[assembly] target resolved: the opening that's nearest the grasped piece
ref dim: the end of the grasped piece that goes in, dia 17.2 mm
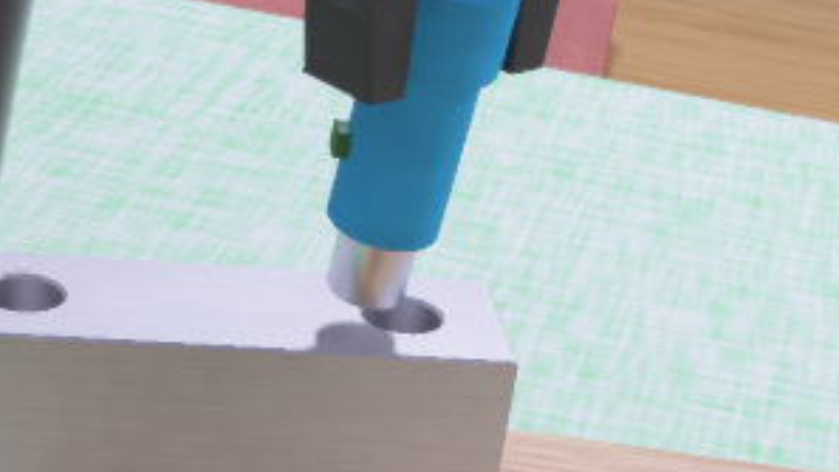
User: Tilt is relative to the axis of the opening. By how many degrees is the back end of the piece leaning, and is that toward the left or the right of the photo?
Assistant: 6.3°, toward the right.
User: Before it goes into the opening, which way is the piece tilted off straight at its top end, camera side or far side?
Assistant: Camera side
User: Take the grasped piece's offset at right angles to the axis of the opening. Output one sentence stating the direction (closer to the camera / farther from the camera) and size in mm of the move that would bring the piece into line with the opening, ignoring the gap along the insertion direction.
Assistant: Move it 8.4 mm farther from the camera.
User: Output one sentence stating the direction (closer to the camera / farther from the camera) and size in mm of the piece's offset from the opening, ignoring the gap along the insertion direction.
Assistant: The piece is 8.4 mm closer to the camera.
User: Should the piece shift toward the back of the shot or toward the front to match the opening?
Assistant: Toward the back
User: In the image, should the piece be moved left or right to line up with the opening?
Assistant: Right
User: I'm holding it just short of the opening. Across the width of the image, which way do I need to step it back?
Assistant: To the right.
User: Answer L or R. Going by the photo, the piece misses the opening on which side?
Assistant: L
